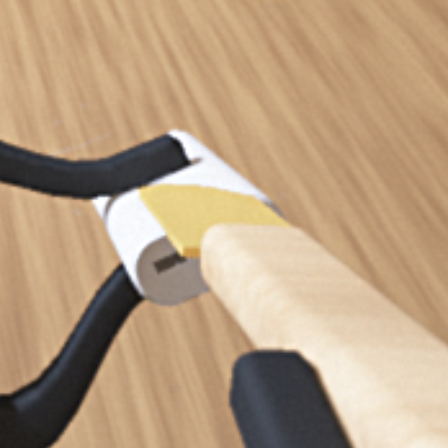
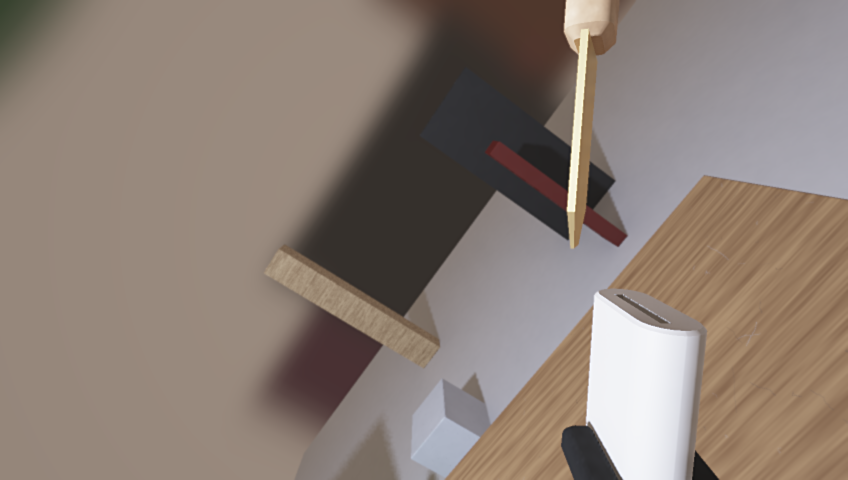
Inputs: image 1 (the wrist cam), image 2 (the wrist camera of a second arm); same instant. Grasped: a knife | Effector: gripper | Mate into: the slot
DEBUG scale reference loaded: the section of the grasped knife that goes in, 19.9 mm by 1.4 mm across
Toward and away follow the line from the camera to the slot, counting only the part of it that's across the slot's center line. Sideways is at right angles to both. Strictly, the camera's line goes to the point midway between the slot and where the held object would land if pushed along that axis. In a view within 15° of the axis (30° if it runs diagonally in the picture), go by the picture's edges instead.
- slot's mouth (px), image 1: [204, 246]
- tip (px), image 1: [184, 185]
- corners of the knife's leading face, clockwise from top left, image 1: [162, 182], [206, 184], [206, 188], [162, 186]
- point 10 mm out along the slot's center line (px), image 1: [216, 261]
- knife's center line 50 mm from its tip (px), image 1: [271, 272]
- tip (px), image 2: [574, 246]
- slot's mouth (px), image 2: [639, 307]
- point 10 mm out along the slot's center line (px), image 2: [643, 263]
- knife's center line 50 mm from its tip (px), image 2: [593, 8]
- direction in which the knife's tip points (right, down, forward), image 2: [-0.04, 0.99, 0.11]
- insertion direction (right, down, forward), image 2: [-0.01, 0.99, 0.13]
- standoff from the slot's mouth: 14 mm
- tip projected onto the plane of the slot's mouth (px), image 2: [571, 305]
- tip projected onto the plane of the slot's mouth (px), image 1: [170, 170]

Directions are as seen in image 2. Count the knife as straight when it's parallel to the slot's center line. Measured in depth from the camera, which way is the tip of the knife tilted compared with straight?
Toward the camera

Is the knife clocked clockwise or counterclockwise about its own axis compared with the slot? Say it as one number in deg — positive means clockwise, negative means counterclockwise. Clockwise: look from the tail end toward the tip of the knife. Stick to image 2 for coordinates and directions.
26

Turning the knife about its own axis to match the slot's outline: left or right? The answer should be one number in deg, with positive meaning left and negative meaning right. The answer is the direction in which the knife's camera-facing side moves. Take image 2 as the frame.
-26

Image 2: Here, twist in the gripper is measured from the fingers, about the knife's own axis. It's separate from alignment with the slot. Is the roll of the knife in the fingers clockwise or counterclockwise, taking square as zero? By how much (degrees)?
0°

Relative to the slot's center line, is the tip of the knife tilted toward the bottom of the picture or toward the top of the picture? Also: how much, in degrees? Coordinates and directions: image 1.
up, 1°
